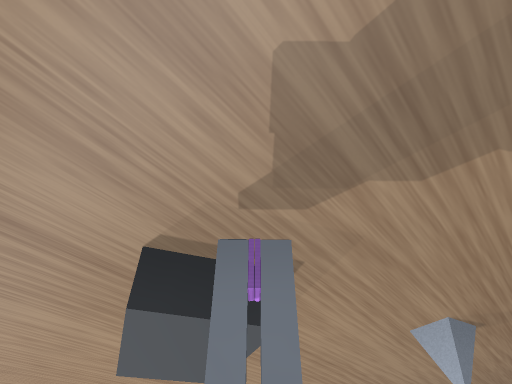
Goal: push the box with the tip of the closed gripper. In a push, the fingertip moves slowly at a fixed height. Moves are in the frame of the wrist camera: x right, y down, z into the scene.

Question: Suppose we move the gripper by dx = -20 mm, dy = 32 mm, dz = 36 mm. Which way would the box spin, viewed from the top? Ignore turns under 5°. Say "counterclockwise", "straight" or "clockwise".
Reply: straight

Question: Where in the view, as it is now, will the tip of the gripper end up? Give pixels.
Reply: (212, 299)

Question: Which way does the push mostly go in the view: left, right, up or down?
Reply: down

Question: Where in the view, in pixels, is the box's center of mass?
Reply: (187, 329)
